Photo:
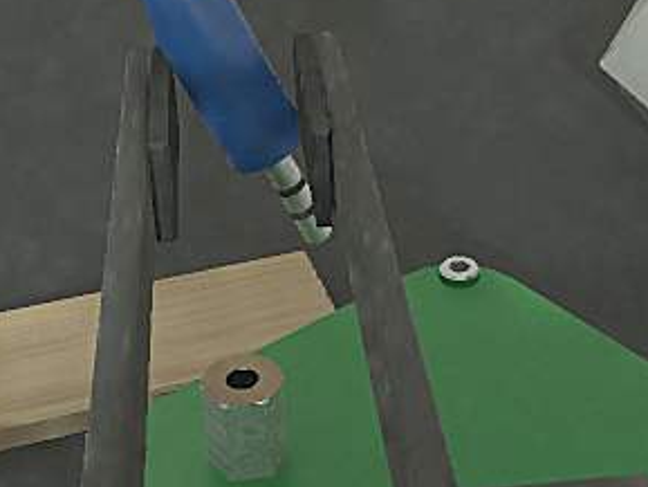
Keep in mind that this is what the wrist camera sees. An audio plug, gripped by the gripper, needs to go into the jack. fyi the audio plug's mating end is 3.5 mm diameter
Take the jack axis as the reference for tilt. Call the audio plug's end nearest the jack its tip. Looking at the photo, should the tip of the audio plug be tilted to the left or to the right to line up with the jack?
To the left.
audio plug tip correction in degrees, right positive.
-23
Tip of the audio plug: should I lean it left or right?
Left.
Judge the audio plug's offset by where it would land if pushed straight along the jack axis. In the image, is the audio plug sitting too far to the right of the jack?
Yes
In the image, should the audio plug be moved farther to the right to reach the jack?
No
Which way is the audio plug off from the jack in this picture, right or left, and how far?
Right, 10.5 mm
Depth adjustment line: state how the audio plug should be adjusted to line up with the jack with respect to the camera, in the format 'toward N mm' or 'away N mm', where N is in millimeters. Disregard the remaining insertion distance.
toward 5.0 mm
